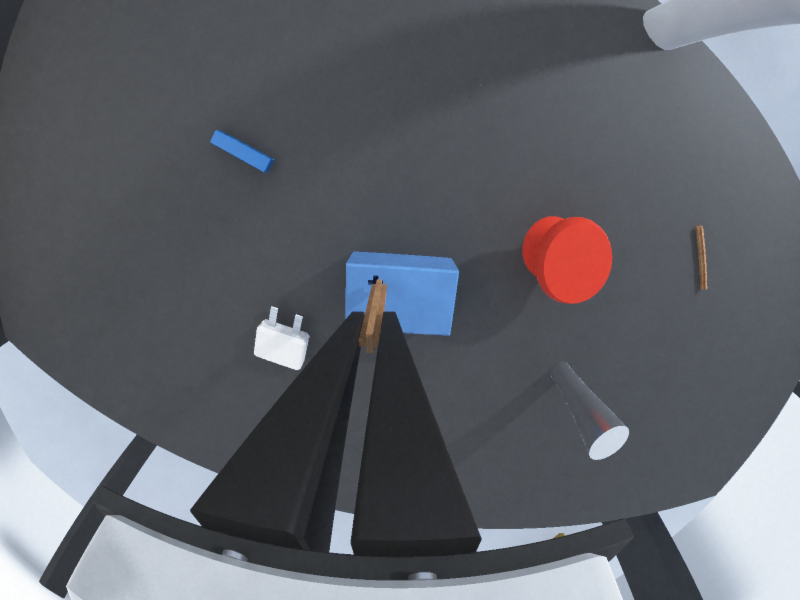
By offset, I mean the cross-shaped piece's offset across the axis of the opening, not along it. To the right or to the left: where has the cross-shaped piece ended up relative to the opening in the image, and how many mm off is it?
To the right, 3.1 mm
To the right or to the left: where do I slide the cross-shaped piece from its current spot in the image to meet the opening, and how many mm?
To the left, 3.1 mm
